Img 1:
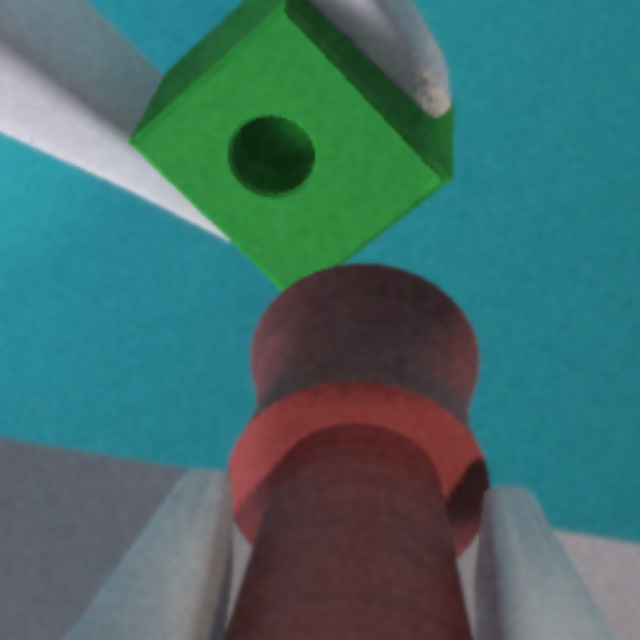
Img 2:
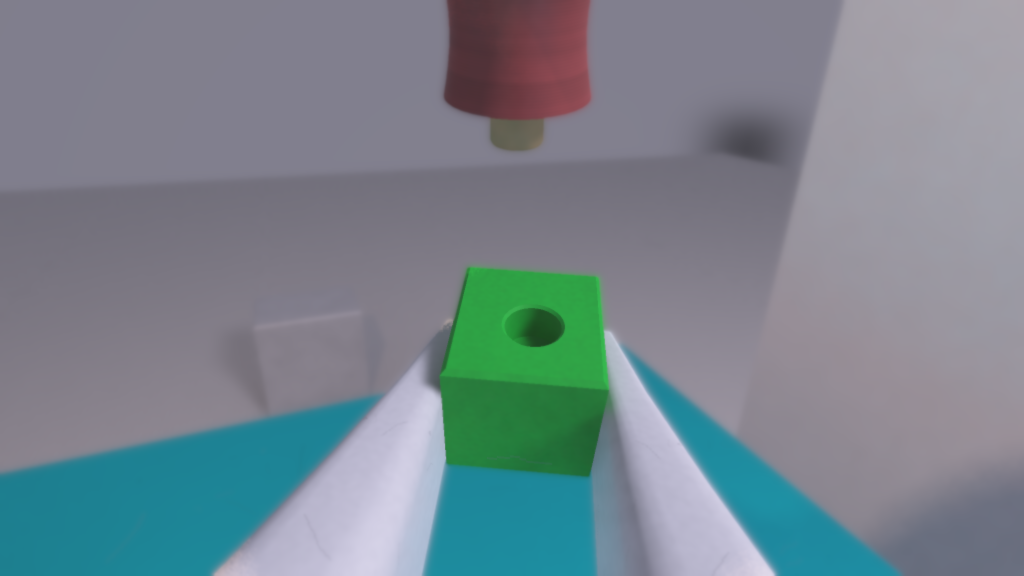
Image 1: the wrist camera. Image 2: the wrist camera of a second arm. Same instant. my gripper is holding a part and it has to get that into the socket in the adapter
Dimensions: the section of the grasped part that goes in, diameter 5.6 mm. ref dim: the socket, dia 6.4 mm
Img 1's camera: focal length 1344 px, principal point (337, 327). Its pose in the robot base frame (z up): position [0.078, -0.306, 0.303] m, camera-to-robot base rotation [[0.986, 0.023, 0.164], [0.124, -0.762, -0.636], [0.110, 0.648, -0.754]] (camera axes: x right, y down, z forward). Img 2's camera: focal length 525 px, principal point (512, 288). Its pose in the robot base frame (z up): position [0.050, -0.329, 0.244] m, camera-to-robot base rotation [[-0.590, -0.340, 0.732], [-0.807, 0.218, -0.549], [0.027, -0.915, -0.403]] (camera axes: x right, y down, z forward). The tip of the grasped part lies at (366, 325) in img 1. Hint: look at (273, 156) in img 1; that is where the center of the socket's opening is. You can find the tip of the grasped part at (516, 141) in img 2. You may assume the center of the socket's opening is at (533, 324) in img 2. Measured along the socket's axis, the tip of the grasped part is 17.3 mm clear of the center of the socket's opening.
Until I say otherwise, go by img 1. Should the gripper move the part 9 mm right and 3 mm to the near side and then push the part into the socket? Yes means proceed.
No. That move goes the wrong way. Shift the part 9 mm left and 3 mm to the near side. Then slide it straight in.
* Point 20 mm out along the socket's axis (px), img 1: (234, 284)
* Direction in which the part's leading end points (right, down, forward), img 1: [0.05, -0.51, 0.86]
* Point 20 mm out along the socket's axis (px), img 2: (546, 154)
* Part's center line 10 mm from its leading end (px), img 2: (517, 36)
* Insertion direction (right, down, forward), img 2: [-0.03, 0.78, 0.62]
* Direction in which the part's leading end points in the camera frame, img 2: [-0.01, 0.80, 0.60]
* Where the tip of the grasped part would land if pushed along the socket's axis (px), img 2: (511, 275)
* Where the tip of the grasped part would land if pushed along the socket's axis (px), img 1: (380, 211)
